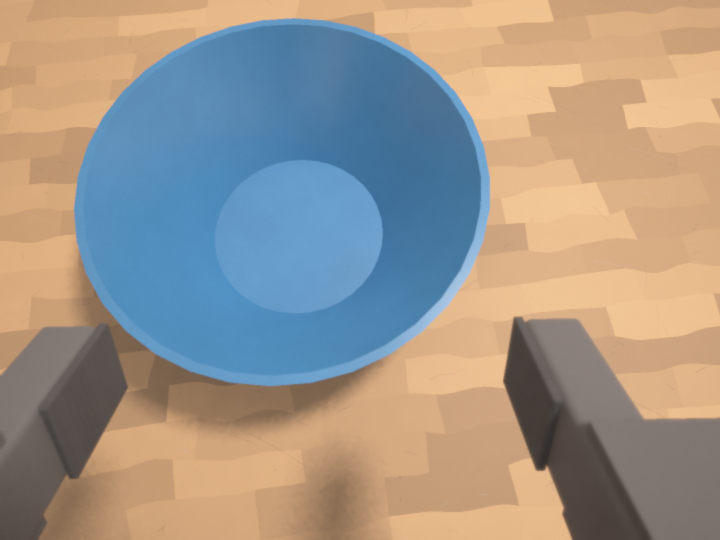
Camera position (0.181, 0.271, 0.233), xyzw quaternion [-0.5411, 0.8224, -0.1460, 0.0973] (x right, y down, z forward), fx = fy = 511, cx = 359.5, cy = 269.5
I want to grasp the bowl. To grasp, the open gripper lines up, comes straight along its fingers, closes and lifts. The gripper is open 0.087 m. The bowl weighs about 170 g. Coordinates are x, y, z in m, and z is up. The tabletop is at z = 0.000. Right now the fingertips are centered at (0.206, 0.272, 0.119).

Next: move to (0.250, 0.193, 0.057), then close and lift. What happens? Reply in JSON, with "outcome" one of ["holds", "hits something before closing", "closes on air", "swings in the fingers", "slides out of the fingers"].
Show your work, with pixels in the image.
Open fingertips: (364, 200) and (588, 197)
Their height above the table: 0.057 m
Way in: clear.
The fingers overlap it by 0.010 m from their tips.
Width at the pads: 0.008 m
Once gripped, the pads press on it about 20° from head-on.
Weight: about 170 g
Center of mass: (293, 213)
That's more twist than the pads can resist.
Answer: {"outcome": "swings in the fingers"}

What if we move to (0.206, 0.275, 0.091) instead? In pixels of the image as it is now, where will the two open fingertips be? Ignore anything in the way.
(155, 379) and (470, 374)

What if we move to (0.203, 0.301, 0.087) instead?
(68, 429) and (386, 424)

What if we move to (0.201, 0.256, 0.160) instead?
(108, 294) and (687, 285)
